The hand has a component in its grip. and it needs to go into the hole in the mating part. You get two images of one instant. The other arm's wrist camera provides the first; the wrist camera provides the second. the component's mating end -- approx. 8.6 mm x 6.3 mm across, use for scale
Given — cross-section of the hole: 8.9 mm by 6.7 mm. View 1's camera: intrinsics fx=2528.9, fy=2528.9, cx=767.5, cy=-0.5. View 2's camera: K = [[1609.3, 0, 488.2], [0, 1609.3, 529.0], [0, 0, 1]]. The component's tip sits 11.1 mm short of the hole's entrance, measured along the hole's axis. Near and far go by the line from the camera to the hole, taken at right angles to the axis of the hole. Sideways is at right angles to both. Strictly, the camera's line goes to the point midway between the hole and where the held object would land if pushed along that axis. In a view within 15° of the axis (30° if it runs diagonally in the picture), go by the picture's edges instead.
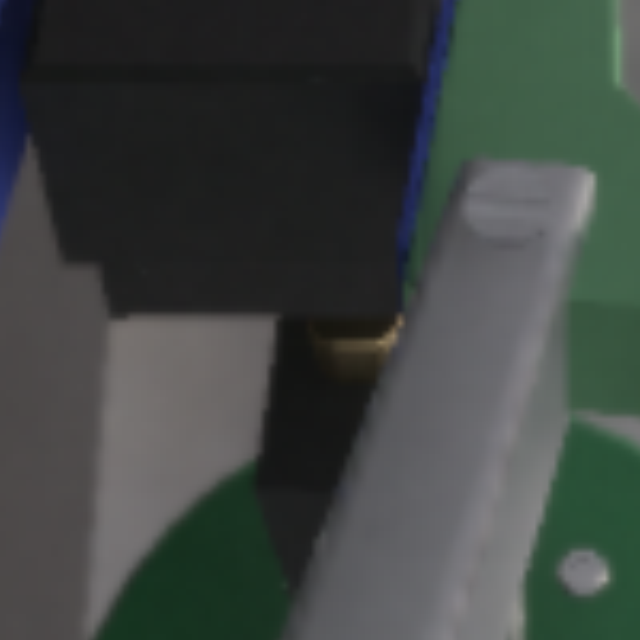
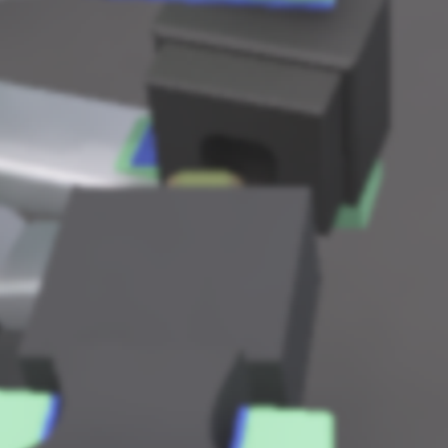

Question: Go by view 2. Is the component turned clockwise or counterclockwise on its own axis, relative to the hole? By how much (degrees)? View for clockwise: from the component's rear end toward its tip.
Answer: Counterclockwise, 4 degrees

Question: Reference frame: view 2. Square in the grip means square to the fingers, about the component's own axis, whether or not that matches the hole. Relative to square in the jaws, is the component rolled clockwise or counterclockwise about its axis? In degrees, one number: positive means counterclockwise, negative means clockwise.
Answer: 4

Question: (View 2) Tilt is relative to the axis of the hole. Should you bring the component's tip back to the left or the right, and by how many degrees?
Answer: The right, 8°

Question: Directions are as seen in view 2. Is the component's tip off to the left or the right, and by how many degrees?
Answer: The left, 8°

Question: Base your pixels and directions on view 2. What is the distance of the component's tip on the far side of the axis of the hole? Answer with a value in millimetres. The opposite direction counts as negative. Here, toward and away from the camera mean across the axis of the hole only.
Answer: -4.1

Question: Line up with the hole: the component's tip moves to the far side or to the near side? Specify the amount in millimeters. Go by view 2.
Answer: Far side, 4.1 mm

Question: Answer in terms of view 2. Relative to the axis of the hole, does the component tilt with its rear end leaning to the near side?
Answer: Yes

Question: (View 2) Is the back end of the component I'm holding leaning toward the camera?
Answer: Yes.

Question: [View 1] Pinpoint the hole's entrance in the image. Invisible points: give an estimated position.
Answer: (277, 187)

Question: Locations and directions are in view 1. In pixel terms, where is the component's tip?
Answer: (357, 286)

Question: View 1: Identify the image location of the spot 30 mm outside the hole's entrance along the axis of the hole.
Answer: (312, 452)

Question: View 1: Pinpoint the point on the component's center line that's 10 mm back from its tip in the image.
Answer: (372, 351)

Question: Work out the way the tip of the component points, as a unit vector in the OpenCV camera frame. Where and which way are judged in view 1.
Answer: [0.04, -0.54, -0.84]

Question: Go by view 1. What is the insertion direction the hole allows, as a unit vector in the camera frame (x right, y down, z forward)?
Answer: [0.06, -0.68, -0.73]

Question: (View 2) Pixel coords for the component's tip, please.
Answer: (208, 196)

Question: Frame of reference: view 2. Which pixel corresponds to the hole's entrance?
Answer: (238, 162)

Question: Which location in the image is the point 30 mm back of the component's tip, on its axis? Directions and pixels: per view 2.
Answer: (160, 401)

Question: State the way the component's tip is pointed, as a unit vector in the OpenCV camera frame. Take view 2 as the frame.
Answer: [0.04, -0.77, 0.64]

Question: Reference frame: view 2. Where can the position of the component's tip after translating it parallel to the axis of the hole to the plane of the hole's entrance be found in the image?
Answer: (240, 132)

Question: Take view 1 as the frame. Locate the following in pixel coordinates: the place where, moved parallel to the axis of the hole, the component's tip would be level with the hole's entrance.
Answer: (347, 180)
